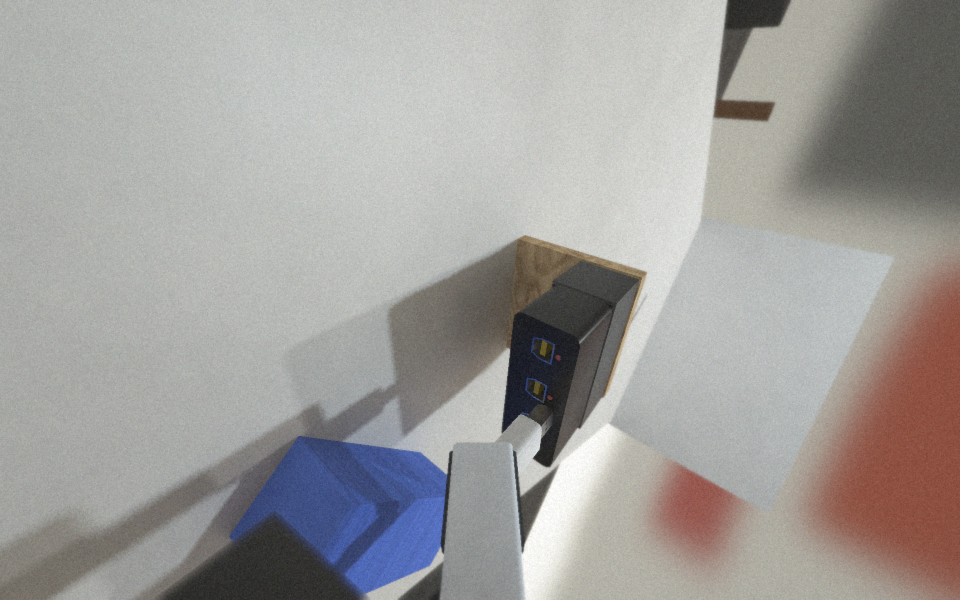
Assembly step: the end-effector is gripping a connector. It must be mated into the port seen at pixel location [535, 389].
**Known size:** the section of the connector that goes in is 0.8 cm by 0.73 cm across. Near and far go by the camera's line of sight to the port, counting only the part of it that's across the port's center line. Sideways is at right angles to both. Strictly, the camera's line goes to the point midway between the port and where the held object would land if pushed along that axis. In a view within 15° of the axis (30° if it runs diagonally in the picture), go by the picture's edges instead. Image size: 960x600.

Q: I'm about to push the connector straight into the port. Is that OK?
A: Not yet. Twist the connector 3° clockwise, as seen from its rear end. Move the connector 9 mm to the left and 6 mm toward the viewer. Then guide it straight in.

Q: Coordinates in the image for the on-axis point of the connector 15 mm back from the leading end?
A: [525, 436]

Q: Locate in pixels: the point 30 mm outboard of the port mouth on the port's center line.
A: [489, 437]

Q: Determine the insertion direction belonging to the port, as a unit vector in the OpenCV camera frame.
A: [0.63, -0.38, 0.68]

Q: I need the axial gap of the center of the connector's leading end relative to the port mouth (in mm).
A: 0

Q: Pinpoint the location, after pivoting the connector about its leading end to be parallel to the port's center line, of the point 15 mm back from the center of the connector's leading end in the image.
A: [525, 436]

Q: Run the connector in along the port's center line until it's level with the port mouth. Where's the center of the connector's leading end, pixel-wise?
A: [545, 412]
